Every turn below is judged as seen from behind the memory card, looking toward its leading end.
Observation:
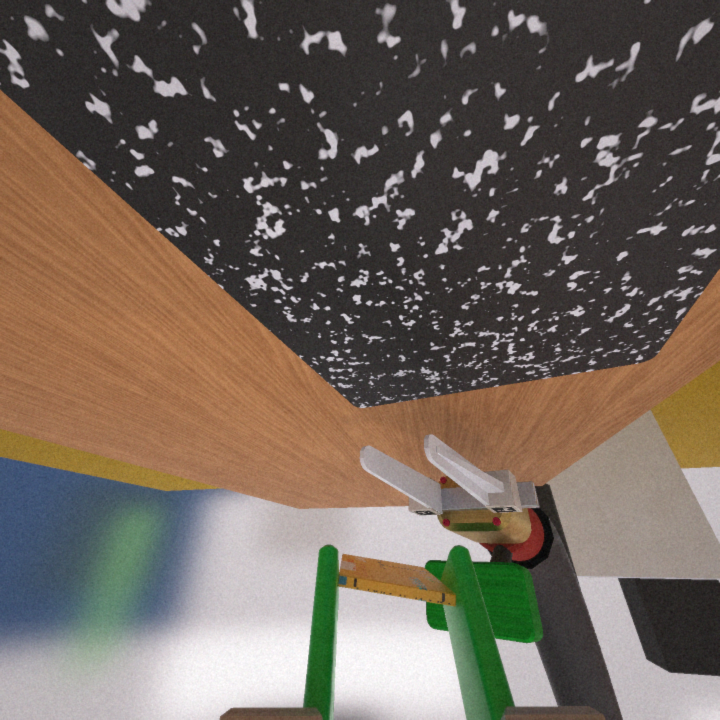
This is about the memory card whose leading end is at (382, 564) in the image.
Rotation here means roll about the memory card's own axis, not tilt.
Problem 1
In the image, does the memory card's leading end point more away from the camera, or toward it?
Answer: Away
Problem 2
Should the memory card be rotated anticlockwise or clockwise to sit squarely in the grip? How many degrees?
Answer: 8° anticlockwise
